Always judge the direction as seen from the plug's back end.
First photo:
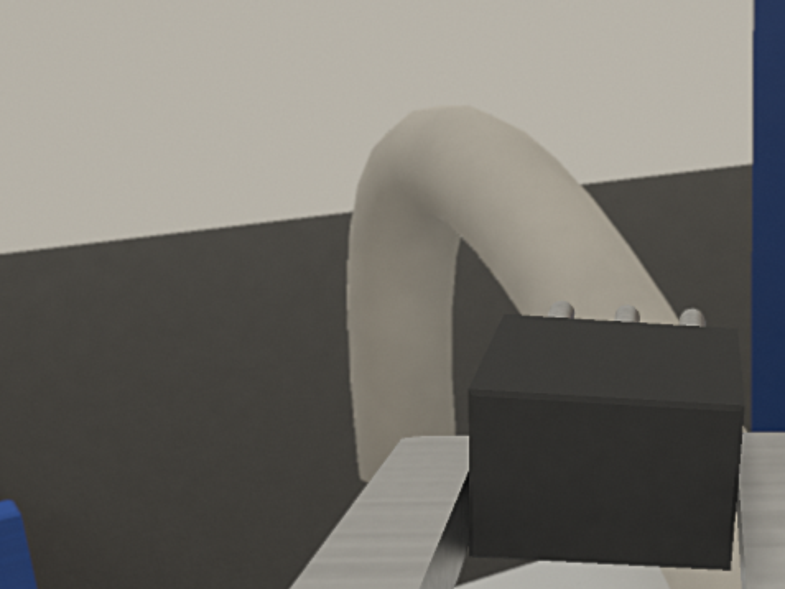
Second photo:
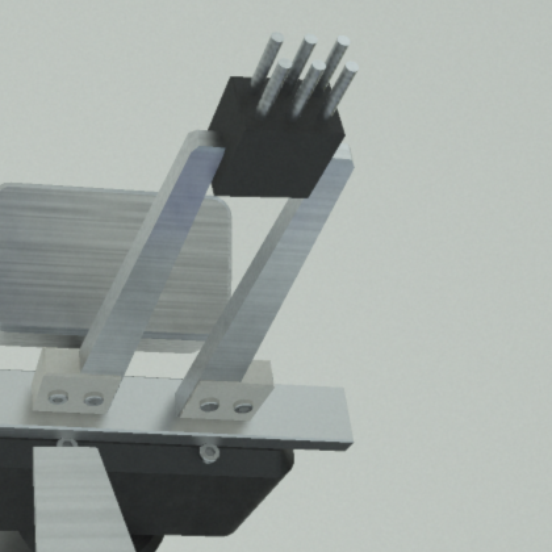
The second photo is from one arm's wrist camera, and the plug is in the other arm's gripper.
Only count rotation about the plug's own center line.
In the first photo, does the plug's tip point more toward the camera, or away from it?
Away
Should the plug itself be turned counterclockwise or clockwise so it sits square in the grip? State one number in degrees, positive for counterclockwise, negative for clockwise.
4
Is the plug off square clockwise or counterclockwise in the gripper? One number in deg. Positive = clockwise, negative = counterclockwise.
4
